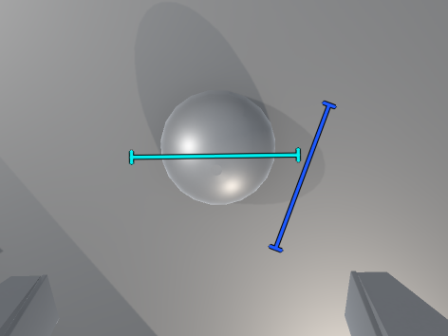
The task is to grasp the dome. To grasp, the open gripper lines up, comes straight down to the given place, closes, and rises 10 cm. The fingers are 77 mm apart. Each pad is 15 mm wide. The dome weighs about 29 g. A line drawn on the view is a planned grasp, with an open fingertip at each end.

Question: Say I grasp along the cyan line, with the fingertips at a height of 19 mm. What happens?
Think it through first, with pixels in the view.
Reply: Open fingertips: (131, 157) and (298, 154)
Way in: clear.
The fingers overlap it by 10 mm from their tips.
They meet a corner or a slope.
That's too steep for friction to hold.
Answer: It slips out of the fingers as they lift.
